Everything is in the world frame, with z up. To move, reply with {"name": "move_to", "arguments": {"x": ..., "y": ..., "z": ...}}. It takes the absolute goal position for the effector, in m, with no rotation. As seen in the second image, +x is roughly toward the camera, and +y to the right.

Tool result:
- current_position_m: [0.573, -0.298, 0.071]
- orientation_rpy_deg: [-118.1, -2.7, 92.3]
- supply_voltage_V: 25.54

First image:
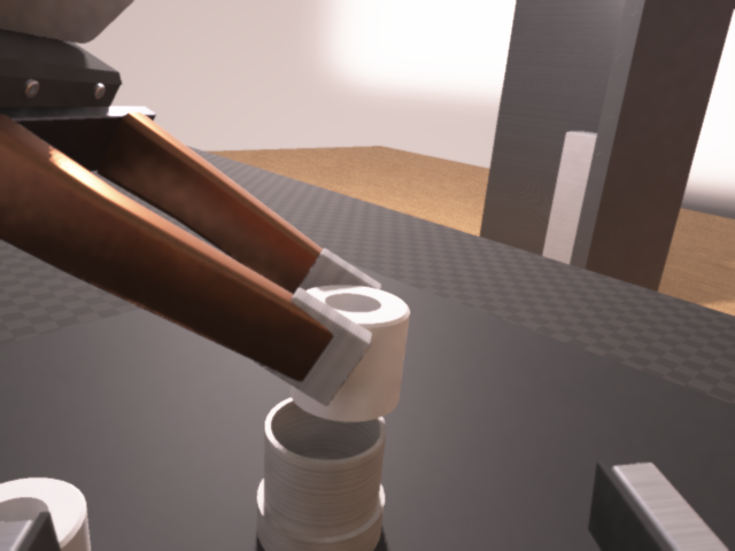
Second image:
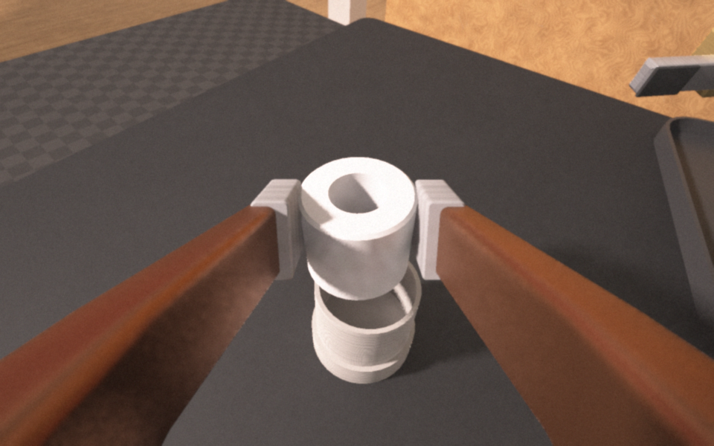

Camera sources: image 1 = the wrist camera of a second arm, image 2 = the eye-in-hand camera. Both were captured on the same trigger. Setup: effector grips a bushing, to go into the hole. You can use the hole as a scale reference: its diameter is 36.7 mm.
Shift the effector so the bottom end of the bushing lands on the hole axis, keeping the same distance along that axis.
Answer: {"name": "move_to", "arguments": {"x": 0.578, "y": -0.293, "z": 0.071}}
